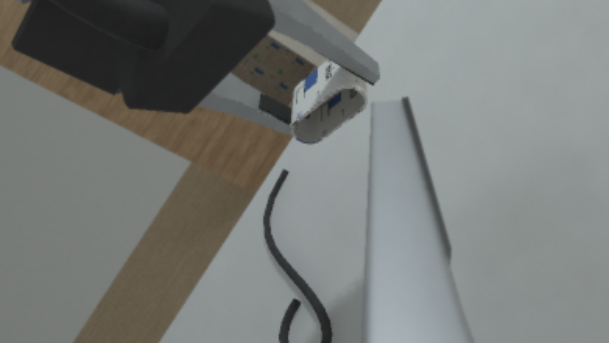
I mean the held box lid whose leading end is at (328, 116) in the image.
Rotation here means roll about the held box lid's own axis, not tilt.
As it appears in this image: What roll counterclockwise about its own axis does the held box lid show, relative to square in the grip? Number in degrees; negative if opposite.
-7
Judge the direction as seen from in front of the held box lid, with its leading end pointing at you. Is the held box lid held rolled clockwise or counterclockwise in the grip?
Clockwise
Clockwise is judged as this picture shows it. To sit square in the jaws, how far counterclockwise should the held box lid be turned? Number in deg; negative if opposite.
+7
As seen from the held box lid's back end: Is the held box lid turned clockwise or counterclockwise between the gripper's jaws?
Counterclockwise
